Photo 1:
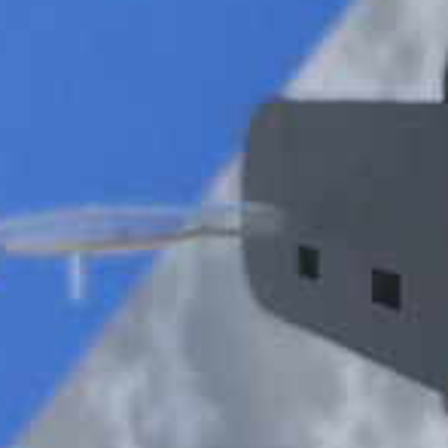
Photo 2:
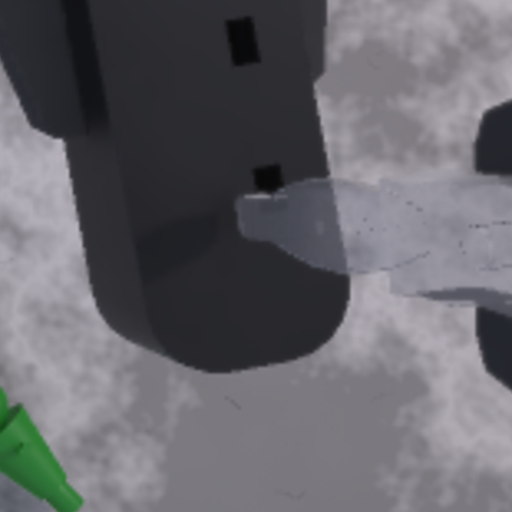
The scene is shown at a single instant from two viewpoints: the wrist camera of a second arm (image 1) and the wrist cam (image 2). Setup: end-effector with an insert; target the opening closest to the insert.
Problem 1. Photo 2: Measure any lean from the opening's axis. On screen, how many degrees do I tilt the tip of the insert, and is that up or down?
2°, up
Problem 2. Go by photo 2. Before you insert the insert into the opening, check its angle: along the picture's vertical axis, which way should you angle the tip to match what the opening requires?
Up
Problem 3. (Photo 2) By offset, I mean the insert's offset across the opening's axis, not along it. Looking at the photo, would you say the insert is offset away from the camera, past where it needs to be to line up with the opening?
No
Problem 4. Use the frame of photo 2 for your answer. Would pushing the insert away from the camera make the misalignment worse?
No
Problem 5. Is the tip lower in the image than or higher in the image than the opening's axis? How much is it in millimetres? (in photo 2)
lower, 3 mm
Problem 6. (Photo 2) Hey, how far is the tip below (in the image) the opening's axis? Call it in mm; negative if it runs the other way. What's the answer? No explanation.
3
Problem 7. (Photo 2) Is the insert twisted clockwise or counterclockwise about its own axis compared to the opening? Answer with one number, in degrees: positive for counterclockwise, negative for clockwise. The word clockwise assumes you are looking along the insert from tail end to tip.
-4
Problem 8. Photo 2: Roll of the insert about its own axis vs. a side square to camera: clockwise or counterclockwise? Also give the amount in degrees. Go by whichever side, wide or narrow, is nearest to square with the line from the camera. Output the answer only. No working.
counterclockwise, 12°
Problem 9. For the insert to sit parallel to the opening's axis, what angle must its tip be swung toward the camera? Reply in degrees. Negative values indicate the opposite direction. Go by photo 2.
-5
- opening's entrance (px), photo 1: (308,262)
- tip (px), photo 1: (279,217)
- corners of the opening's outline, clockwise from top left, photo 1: (297,243), (319,250), (318,282), (297,274)
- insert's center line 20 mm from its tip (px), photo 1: (48,232)
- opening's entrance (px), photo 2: (270,188)
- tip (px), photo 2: (244,215)
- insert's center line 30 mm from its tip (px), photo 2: (452,236)
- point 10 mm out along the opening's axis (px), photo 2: (320,194)
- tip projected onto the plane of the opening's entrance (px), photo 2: (236,213)
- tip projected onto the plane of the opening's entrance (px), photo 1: (300,217)
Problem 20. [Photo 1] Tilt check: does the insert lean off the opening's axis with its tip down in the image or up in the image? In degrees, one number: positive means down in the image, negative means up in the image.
-5
